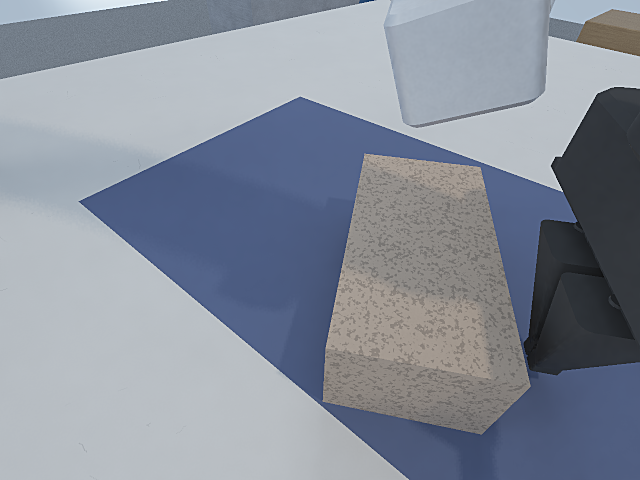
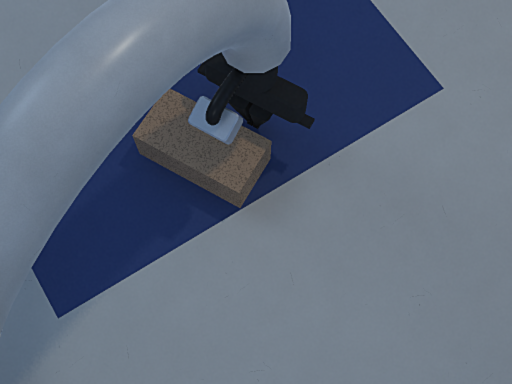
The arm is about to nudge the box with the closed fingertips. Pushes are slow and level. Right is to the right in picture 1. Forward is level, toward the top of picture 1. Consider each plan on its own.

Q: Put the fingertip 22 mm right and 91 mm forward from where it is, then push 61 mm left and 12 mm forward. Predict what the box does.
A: It slides, and turns counterclockwise by about 25° (seen from above).

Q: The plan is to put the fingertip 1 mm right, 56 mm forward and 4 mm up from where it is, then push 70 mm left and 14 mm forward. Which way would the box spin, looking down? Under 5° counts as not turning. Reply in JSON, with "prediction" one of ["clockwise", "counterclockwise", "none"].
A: {"prediction": "counterclockwise"}

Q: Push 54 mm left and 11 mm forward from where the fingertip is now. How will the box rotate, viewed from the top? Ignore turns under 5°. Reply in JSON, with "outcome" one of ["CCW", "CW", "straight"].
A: {"outcome": "CW"}

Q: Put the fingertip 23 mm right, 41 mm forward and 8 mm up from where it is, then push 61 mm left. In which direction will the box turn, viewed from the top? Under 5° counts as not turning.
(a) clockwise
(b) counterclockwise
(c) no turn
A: c

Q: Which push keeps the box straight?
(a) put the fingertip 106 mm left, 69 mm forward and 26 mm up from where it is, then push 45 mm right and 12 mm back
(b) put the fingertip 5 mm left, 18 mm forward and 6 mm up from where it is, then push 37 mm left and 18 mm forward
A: (b)

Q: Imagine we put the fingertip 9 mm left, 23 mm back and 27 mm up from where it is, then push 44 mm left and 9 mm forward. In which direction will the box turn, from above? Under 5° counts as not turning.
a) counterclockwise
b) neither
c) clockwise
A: c

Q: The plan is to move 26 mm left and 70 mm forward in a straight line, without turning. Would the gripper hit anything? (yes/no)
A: yes

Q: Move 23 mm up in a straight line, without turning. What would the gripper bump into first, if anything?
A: Nothing

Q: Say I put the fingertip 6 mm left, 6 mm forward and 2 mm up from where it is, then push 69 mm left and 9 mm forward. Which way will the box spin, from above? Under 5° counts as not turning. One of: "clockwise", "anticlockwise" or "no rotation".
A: clockwise

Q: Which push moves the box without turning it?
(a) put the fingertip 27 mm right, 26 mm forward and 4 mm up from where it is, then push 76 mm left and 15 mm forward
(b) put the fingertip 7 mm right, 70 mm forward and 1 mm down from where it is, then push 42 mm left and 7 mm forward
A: (a)

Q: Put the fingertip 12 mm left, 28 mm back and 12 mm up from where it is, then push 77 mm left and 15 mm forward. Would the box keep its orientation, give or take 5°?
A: No

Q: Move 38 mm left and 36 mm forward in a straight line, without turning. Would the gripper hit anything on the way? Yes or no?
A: Yes

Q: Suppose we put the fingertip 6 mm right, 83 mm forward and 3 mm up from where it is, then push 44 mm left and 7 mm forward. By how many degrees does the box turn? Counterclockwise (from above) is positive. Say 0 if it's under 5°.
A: 24
